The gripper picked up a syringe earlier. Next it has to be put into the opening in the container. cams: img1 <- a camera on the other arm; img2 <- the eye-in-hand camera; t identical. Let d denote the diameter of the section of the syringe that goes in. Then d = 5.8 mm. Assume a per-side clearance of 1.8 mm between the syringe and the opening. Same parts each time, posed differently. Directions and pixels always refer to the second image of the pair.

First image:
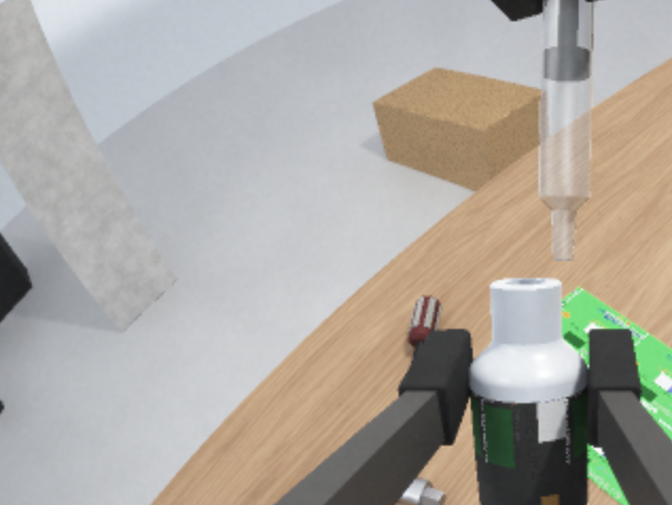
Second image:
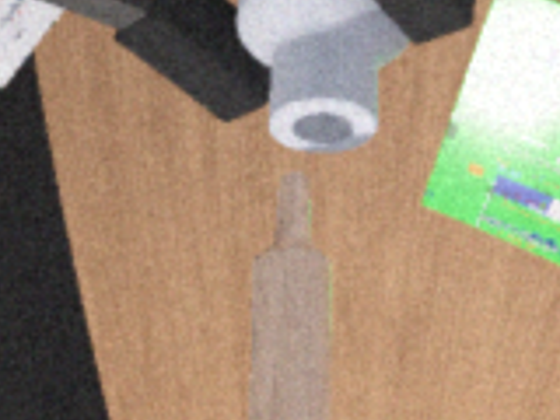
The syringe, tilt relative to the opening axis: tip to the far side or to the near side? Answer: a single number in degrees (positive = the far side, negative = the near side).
-2
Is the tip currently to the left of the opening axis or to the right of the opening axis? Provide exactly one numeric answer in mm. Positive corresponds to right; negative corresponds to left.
-4.0
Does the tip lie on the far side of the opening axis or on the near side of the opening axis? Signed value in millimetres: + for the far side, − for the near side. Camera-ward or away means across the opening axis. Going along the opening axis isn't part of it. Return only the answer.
8.2
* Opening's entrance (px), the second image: [322, 128]

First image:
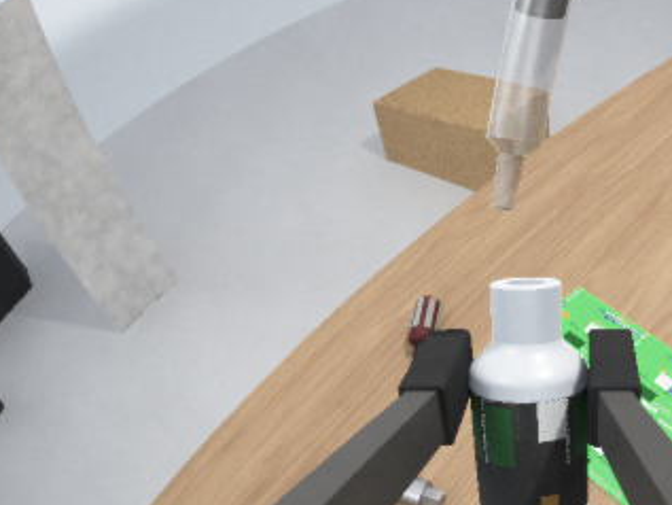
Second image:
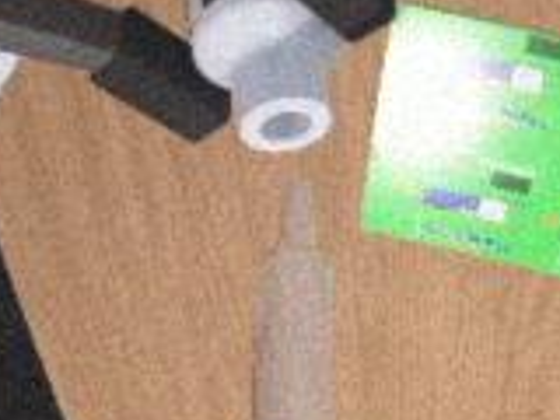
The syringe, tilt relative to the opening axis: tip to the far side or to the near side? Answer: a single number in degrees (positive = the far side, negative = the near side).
-3
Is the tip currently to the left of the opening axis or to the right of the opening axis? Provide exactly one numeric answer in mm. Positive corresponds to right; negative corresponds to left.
-0.1
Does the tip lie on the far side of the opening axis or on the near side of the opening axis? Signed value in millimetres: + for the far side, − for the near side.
-7.1
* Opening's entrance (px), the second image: [286, 126]
